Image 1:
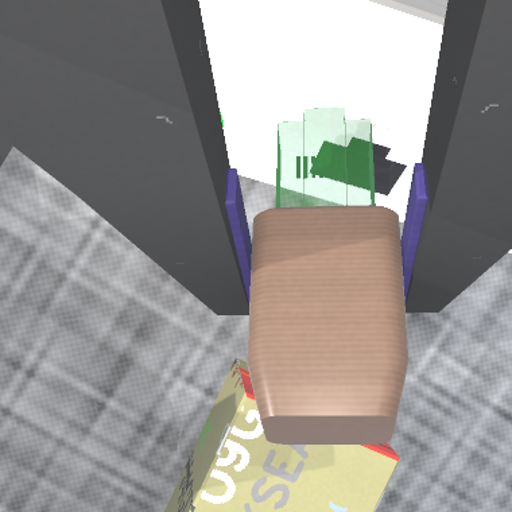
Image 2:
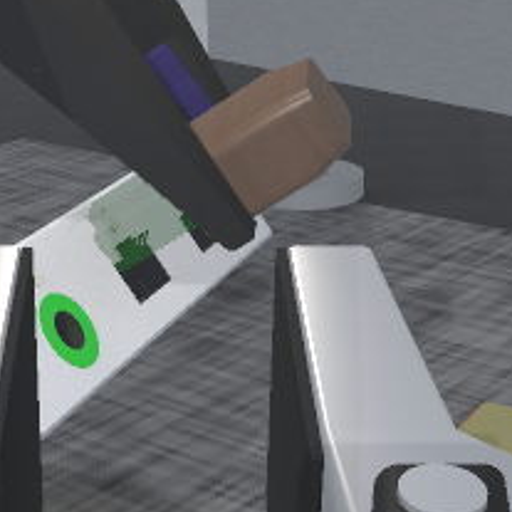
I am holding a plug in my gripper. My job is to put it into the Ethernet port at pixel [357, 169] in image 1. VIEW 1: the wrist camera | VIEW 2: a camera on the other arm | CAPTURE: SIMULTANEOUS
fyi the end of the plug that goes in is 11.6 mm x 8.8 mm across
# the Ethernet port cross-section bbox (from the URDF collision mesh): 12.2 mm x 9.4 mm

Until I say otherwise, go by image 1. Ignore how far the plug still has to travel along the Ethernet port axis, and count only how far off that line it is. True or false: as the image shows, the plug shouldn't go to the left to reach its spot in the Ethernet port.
True

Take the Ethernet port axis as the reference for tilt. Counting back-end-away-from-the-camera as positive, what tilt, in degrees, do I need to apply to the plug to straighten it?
-3 degrees

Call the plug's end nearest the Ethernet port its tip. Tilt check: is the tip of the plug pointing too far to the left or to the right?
left

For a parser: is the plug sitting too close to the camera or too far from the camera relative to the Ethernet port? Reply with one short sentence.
It is too close to the camera.

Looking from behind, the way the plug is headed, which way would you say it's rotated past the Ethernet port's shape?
Counterclockwise.

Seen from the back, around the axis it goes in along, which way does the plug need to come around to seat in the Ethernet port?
Clockwise

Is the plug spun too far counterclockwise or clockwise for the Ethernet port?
Counterclockwise
